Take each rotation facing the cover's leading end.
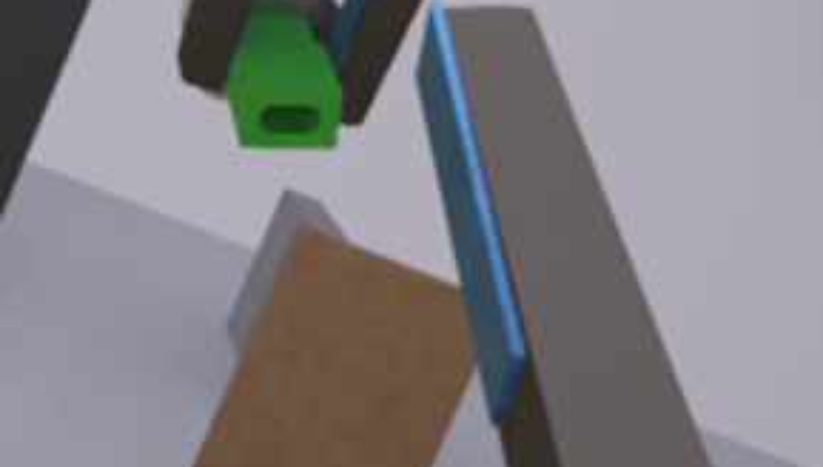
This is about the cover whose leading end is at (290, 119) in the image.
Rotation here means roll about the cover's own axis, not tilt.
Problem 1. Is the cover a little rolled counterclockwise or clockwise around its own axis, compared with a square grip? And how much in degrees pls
Counterclockwise, 14.8°
